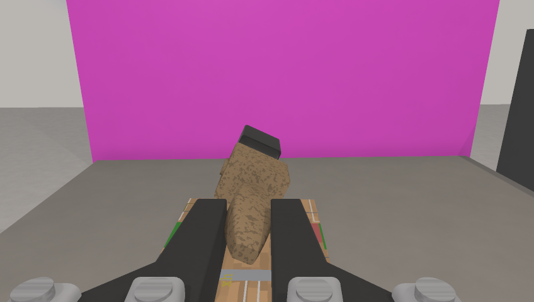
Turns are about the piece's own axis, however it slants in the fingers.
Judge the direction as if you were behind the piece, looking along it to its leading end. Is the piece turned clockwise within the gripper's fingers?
yes

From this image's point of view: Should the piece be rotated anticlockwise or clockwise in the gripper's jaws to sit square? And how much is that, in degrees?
anticlockwise, 25°

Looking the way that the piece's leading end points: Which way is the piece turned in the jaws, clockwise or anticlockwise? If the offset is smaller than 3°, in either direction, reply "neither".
clockwise
